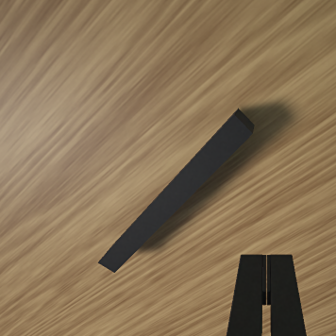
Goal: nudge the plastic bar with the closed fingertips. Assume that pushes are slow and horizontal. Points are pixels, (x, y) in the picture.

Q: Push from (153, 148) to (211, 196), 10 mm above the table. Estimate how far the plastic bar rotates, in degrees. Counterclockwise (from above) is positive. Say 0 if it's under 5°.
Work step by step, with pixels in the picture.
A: In the picture, it goes mostly right.
The center of mass is at (170, 199).
The push's line passes above the center of mass.
Pushing right, above the center of mass, turns it clockwise.
Answer: -27
